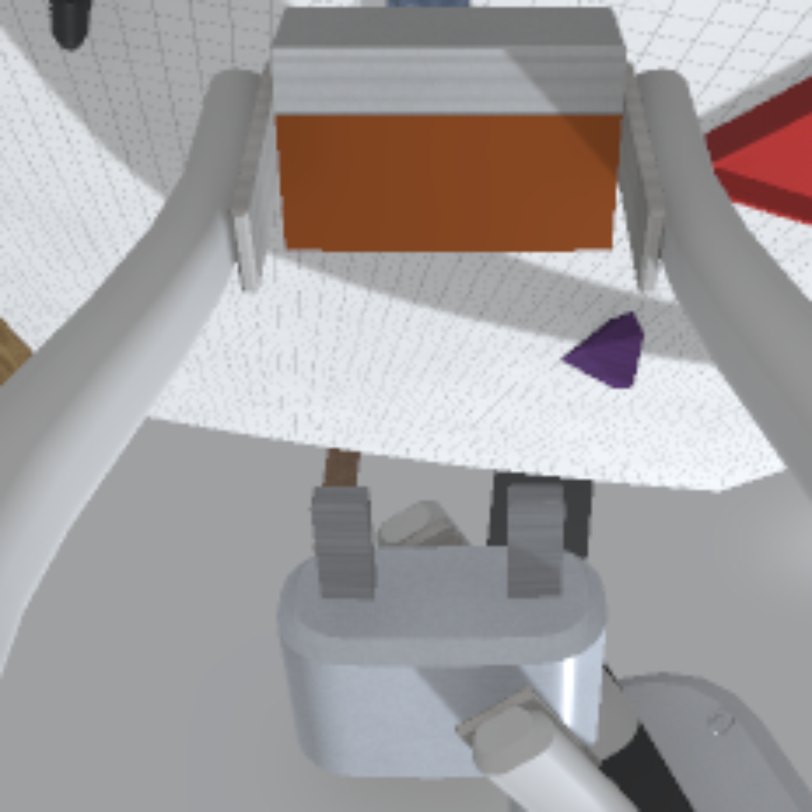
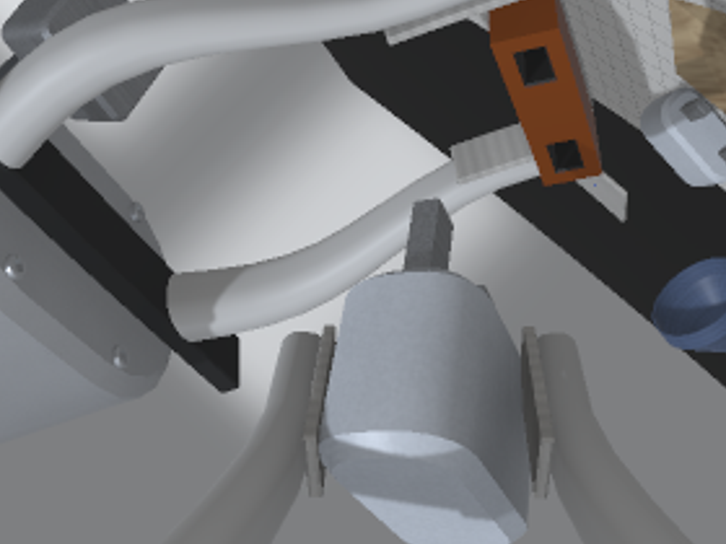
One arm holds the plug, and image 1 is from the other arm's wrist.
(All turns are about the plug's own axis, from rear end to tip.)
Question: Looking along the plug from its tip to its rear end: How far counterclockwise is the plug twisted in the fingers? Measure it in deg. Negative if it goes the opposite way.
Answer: -20

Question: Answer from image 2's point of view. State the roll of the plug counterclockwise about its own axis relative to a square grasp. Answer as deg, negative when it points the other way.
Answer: 20

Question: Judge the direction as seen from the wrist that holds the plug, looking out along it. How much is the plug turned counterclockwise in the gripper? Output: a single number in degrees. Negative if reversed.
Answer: 20

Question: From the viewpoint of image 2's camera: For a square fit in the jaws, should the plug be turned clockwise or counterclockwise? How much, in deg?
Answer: 20° clockwise
